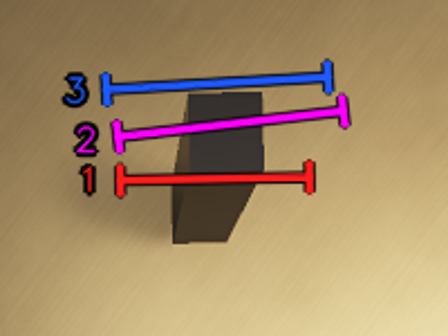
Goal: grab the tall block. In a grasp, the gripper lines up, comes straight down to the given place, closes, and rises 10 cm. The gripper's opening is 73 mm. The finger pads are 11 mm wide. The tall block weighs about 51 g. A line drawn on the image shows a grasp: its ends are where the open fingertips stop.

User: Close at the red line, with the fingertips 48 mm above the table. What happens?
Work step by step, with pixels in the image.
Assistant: Open fingertips: (120, 180) and (309, 177)
Way in: clear.
The fingers overlap it by 41 mm from their tips.
Width at the pads: 24 mm
Once gripped, the pads press on it head-on.
Weight: about 51 g
Center of mass: (210, 179), 1 mm horizontally from the middle of where it's gripped
The pads can hold that.
Answer: It's held firmly, and lifts cleanly.
